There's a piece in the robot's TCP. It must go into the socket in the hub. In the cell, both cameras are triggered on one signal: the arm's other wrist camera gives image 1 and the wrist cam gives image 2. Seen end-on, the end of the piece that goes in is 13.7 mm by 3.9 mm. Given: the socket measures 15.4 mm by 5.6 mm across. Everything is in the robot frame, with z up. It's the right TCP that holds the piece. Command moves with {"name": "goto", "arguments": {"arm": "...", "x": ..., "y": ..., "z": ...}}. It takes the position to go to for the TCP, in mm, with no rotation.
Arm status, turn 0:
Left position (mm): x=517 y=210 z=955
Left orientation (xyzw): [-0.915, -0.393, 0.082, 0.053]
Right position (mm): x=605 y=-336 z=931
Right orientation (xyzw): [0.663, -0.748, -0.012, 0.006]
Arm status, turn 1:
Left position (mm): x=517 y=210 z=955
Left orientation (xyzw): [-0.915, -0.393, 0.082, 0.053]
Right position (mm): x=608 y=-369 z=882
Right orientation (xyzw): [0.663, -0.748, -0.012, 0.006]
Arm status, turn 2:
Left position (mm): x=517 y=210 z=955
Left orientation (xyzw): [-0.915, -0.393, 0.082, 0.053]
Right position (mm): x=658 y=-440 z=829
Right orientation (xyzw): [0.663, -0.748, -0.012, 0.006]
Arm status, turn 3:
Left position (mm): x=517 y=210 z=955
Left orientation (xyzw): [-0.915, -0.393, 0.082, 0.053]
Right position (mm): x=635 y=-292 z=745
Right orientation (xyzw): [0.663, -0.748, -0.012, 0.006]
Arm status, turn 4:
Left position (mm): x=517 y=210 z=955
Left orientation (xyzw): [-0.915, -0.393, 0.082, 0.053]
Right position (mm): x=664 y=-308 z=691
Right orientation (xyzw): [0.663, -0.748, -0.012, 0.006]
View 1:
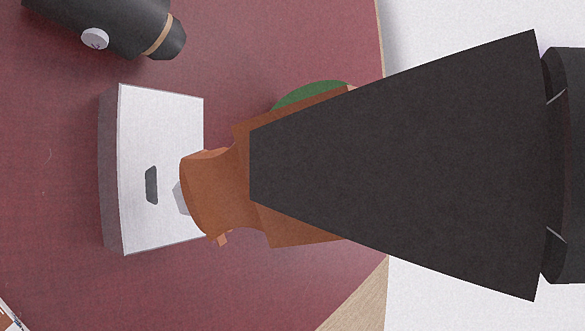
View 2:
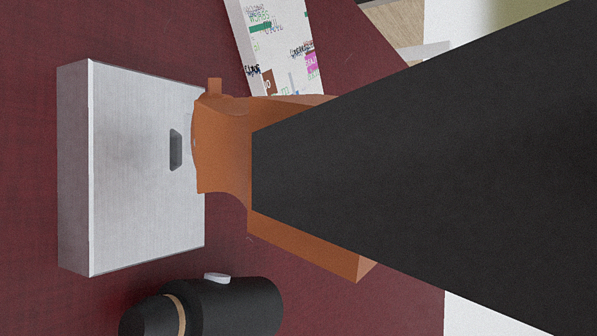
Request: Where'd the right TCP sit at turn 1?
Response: x=608 y=-369 z=882
